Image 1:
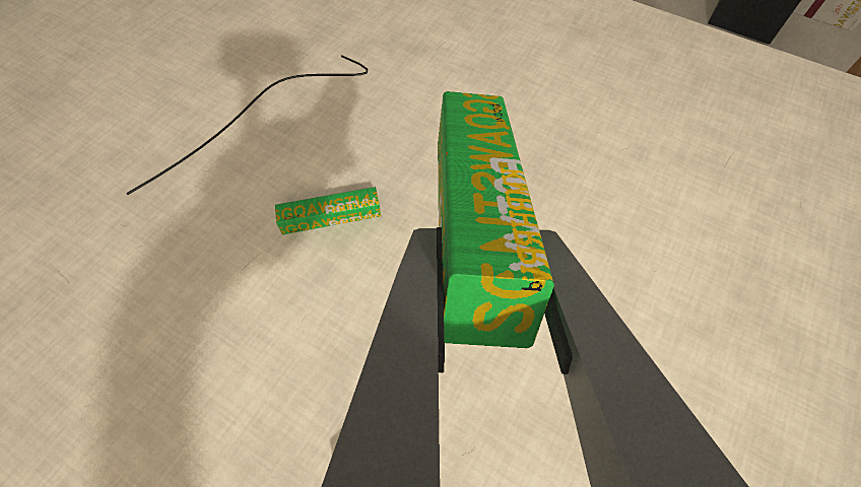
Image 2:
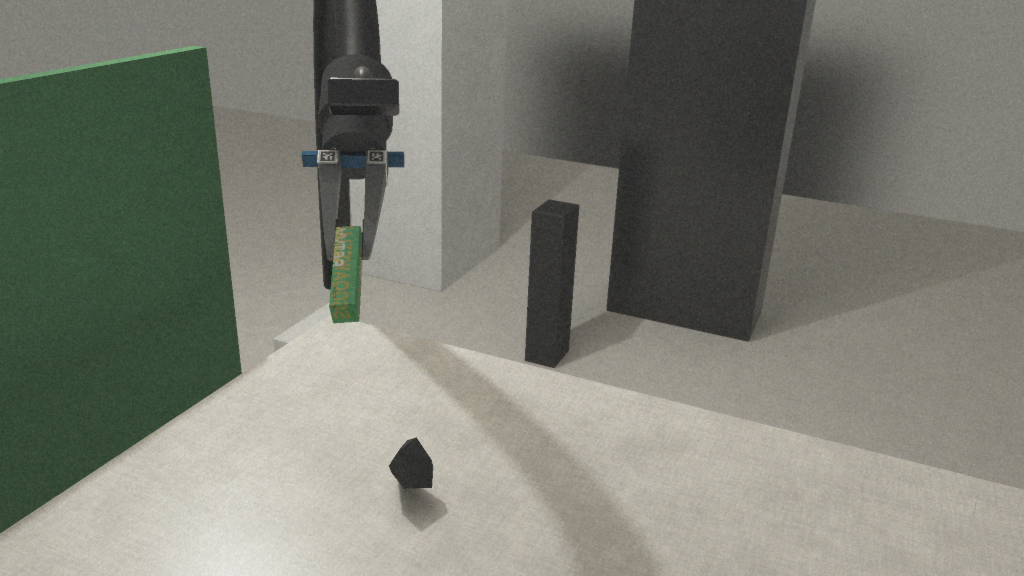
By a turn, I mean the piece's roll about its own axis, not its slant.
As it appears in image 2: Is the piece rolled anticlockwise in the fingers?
yes
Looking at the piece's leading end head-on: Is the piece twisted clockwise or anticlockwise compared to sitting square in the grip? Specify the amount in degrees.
4.6° anticlockwise
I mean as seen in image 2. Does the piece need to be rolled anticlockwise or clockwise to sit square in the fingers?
clockwise
